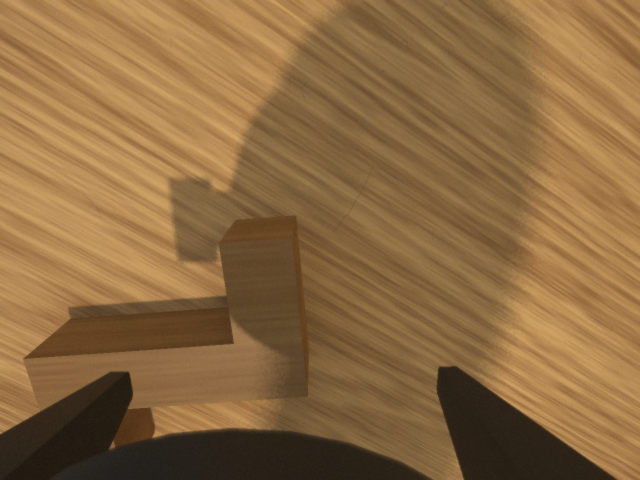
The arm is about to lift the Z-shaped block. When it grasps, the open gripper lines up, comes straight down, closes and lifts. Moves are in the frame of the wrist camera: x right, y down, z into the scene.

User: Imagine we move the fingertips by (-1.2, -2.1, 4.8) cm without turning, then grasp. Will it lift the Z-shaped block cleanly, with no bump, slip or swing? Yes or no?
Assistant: Yes
